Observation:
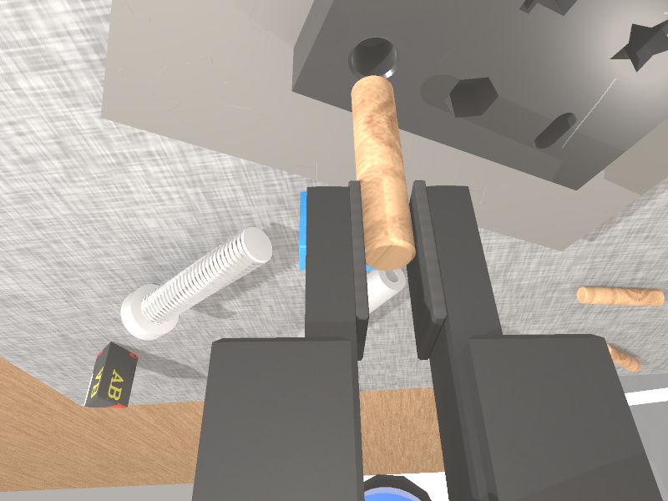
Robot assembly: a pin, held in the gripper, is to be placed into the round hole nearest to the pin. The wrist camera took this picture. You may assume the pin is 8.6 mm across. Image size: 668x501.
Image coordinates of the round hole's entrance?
x=374, y=60
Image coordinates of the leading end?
x=372, y=91
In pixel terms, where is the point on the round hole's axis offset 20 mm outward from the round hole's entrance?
x=381, y=121
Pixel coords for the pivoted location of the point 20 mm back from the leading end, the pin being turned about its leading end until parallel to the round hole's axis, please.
x=379, y=161
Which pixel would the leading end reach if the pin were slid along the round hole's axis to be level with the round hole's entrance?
x=368, y=60
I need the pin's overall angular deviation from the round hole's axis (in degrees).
0°
